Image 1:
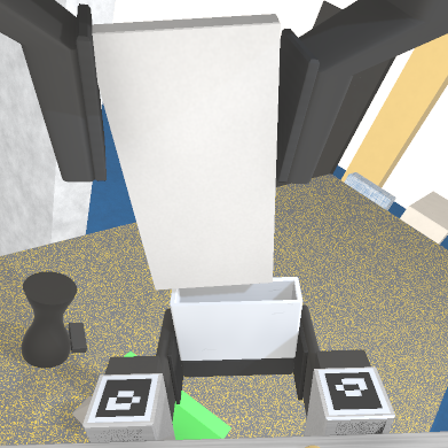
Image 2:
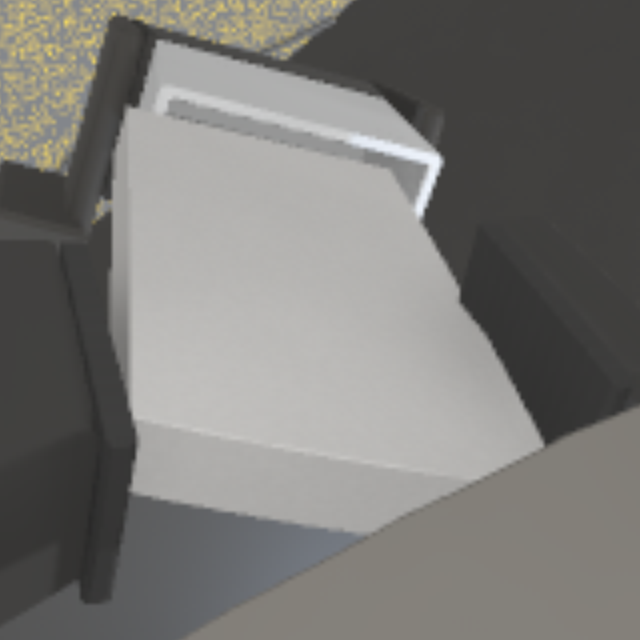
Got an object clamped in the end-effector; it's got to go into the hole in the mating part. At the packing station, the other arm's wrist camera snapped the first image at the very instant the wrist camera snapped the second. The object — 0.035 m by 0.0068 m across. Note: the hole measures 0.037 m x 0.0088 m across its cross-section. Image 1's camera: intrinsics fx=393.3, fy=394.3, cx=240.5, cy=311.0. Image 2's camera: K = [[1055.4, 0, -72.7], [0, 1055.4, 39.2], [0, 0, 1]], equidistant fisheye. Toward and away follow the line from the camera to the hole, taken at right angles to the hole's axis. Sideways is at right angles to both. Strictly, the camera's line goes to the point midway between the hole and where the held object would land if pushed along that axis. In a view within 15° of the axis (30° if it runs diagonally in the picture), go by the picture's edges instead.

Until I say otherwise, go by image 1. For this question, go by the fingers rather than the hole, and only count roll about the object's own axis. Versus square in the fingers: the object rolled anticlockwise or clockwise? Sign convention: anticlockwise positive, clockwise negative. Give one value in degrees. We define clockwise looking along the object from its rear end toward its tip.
-11

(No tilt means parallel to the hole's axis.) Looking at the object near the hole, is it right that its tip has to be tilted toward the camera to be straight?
Yes

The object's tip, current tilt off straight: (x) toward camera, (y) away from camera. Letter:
y

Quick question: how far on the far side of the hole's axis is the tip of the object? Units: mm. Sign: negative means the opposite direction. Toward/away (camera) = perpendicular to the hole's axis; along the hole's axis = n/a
0.6

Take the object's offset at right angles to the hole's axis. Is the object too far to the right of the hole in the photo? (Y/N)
N

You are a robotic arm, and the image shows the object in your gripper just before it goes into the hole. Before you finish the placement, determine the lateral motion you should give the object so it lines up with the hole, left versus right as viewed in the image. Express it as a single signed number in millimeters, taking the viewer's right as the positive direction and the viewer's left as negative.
+6.6 mm

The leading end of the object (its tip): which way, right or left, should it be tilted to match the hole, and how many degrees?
Left, 2°
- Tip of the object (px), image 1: (214, 278)
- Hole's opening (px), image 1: (236, 290)
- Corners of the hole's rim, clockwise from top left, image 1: (178, 283), (293, 280), (297, 299), (175, 302)
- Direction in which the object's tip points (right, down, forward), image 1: [0.04, 0.67, 0.74]
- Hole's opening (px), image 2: (294, 164)
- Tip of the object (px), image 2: (254, 162)
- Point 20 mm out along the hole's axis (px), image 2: (327, 224)
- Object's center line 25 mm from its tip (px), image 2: (281, 253)
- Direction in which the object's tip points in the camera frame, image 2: [0.17, -0.27, 0.95]
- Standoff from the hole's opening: 4.8 mm
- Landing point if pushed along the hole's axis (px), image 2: (248, 150)
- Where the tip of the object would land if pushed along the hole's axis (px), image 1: (215, 290)
